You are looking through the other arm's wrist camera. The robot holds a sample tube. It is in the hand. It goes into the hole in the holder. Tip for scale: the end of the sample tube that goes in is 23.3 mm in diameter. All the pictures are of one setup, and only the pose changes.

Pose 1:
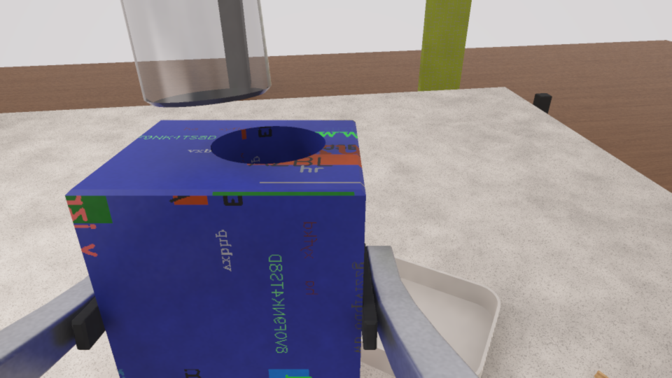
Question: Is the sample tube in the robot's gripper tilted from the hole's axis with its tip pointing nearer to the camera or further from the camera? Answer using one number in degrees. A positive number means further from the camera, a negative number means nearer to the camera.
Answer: -5
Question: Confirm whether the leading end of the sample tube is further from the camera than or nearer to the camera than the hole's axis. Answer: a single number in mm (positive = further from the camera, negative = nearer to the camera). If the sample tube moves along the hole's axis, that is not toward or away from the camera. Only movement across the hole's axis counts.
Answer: -2.9
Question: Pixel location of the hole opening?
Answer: [269, 142]
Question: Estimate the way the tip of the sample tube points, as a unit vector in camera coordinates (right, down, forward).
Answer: [0.08, 0.93, 0.36]

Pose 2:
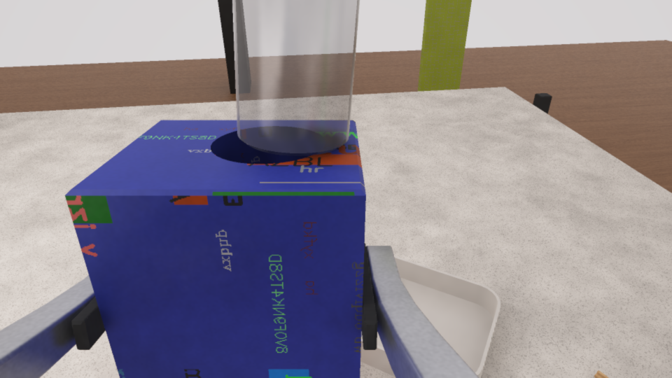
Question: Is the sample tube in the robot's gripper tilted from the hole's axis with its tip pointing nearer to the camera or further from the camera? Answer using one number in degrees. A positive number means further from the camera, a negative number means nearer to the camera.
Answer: 1
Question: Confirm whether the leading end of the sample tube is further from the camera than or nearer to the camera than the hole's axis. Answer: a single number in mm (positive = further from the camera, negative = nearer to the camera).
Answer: 0.2
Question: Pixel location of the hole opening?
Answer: [269, 142]
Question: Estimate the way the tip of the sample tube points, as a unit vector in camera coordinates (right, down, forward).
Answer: [-0.06, 0.90, 0.43]

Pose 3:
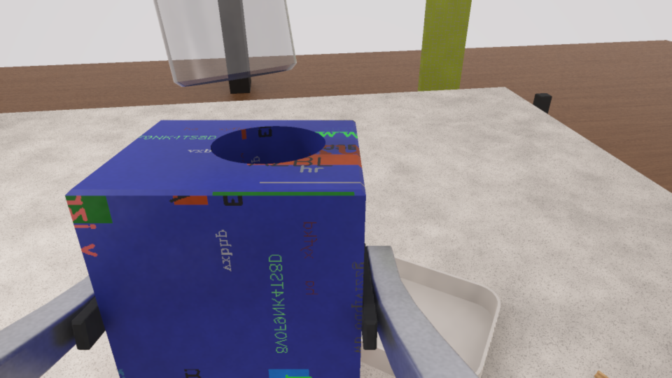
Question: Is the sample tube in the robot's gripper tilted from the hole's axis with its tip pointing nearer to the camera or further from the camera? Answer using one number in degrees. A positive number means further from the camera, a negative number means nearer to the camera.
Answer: -9
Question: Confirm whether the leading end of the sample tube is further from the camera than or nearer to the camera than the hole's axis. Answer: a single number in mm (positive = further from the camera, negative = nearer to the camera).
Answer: -1.4
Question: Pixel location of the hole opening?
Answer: [269, 142]
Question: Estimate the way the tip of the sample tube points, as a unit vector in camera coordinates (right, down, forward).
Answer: [0.15, 0.94, 0.30]

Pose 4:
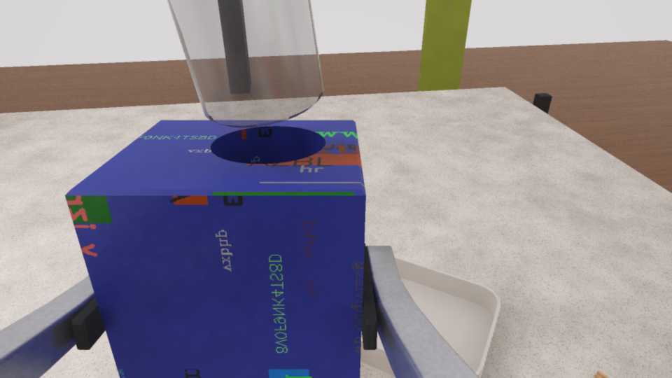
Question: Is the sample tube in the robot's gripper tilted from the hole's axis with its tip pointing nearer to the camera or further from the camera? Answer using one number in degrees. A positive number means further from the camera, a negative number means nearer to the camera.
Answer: 8
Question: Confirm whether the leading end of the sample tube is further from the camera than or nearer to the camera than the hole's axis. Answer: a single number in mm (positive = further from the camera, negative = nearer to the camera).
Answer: -3.7
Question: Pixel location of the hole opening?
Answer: [269, 142]
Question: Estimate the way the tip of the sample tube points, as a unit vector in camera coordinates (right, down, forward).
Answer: [0.12, 0.81, 0.57]

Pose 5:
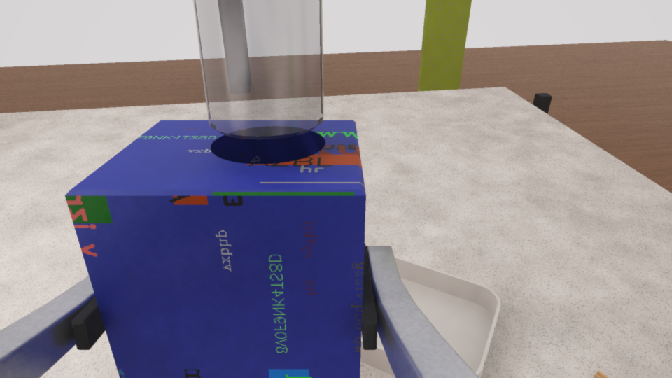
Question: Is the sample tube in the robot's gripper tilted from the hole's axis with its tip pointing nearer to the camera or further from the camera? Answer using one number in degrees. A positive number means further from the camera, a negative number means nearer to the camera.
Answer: 0
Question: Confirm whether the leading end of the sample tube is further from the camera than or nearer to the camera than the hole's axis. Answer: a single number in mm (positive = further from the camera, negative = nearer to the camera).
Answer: 0.0
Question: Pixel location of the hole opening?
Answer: [269, 142]
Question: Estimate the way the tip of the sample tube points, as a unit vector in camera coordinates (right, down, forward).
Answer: [0.00, 0.90, 0.43]

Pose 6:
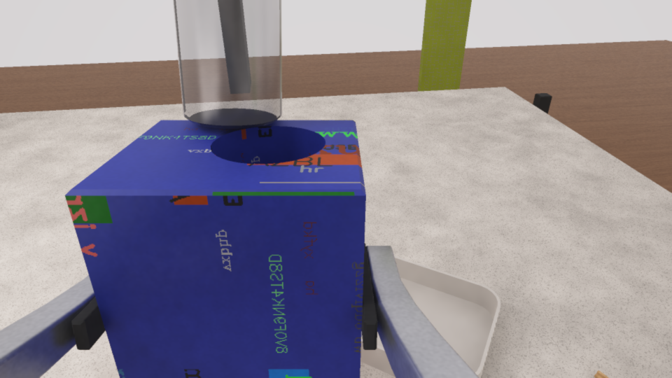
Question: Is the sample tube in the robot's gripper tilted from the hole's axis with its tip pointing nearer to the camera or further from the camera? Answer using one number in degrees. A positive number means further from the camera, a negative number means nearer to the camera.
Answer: -2
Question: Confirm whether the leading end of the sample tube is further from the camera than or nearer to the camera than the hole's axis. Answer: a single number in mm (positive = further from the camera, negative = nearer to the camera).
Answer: 18.2
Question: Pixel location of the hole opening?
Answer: [269, 142]
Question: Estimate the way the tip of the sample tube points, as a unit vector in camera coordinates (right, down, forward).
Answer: [-0.04, 0.92, 0.39]

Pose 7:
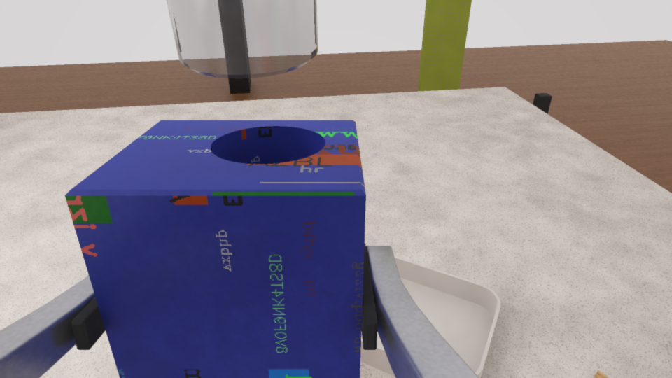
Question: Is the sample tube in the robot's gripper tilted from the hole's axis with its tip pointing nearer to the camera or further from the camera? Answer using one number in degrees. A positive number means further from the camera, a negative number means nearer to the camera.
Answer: 9
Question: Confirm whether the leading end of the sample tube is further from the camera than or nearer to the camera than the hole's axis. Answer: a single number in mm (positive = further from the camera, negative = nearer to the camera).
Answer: -9.5
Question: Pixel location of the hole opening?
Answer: [269, 142]
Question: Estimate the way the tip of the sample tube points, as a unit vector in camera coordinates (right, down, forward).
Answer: [0.01, 0.82, 0.57]

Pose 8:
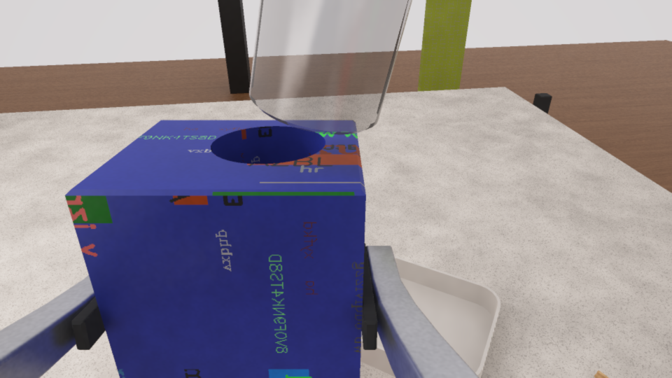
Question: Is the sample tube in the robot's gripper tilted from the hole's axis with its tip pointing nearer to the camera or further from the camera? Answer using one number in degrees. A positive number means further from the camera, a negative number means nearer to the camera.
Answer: 7
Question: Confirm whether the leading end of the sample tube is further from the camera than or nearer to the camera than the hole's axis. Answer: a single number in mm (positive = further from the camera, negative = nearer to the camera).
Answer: -11.3
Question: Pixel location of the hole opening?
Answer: [269, 142]
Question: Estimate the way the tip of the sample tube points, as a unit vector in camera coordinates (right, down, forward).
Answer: [-0.21, 0.84, 0.50]
